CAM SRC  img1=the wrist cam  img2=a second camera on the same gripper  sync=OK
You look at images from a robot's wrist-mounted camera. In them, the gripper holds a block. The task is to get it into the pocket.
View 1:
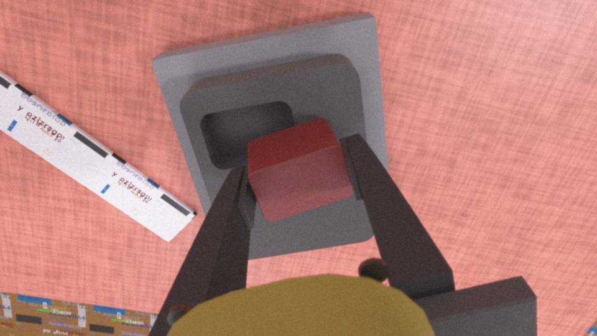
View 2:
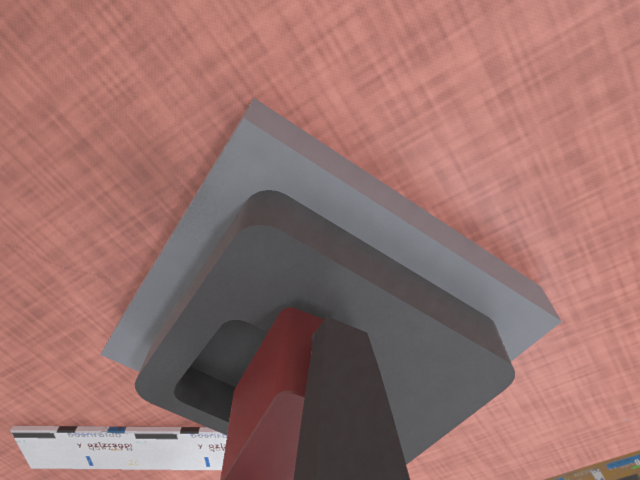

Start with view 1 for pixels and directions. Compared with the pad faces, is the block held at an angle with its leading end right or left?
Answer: Left

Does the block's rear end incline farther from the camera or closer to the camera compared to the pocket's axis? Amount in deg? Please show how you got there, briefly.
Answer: Leading end at (293, 151)
20 mm back along its center line: (299, 174)
If it were straight, that would be at (293, 175)
The difference has a component of 1.0 px closer to the camera
At about 2.42 px/mm, that's 1.0 / 2.42 = 0.4 mm
Its rear end leans asin(0.4 / 20) = 1° that way, so its leading end points farther from the camera
Answer: 1° closer

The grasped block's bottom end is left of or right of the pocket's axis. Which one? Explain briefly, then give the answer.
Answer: Leading end at (293, 151), pocket at (250, 136)
Gap along the axis ≈ 4.0 mm
Pushed straight in, it lands at (293, 147)
Its miss has a component of 43.6 px right
Scale that way ≈ 2.42 px/mm
Offset = 43.6 / 2.42 = 18.0 mm
Answer: Right

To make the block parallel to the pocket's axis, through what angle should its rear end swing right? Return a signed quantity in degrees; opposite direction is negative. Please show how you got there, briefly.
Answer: Leading end at (293, 151)
20 mm back along its center line: (299, 174)
If it were straight, that would be at (293, 175)
The difference has a component of 5.4 px right
At about 2.74 px/mm, that's 5.4 / 2.74 = 2.0 mm
Its rear end leans asin(2.0 / 20) = 6° that way, so its leading end points left
Answer: -6

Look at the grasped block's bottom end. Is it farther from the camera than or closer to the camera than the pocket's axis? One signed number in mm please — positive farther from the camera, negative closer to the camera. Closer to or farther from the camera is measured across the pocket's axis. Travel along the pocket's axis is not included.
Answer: +3.2

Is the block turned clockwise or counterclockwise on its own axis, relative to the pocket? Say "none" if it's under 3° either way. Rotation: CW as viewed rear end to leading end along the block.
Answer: Counterclockwise
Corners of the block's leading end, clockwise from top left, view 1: (245, 141), (325, 115), (338, 161), (262, 186)
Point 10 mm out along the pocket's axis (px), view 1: (248, 146)
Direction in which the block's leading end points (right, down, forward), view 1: [-0.12, -0.45, 0.88]
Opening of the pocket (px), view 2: (238, 376)
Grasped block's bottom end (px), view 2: (294, 365)
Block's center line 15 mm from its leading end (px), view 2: (293, 410)
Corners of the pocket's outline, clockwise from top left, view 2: (230, 313), (314, 356), (245, 429), (167, 396)
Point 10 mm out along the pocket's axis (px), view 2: (232, 406)
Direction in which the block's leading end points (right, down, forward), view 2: [-0.04, -0.46, 0.89]
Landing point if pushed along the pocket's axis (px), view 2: (295, 354)

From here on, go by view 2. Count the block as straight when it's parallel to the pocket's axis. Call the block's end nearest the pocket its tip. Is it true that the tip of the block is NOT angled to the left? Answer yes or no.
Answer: no

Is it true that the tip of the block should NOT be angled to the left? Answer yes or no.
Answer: yes
